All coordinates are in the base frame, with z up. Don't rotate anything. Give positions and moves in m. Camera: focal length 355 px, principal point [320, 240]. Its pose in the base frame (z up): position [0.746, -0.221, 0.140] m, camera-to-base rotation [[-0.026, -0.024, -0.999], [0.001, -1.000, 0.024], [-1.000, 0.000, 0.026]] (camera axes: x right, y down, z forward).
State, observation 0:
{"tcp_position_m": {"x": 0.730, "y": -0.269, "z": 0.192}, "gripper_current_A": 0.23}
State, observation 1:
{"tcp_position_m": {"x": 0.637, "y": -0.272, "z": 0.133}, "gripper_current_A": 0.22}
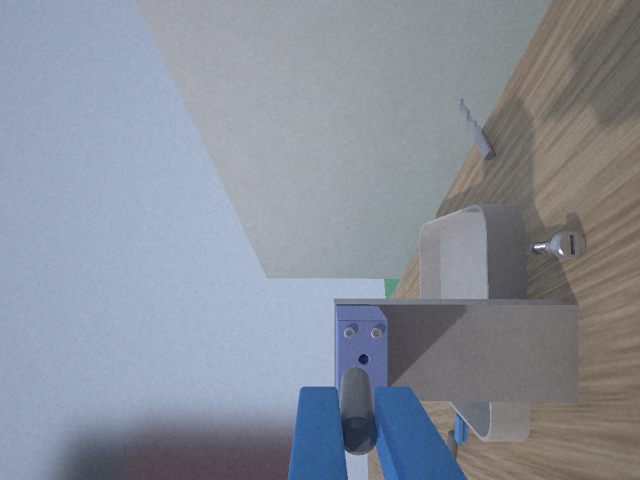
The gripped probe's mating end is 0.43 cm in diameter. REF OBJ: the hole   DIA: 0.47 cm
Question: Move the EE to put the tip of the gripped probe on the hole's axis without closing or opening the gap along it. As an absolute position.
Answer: {"x": 0.637, "y": -0.274, "z": 0.128}
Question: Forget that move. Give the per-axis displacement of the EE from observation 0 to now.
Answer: {"x": -0.093, "y": -0.003, "z": -0.059}
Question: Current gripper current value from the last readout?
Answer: 0.22 A
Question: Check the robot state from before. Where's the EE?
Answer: {"x": 0.637, "y": -0.272, "z": 0.133}
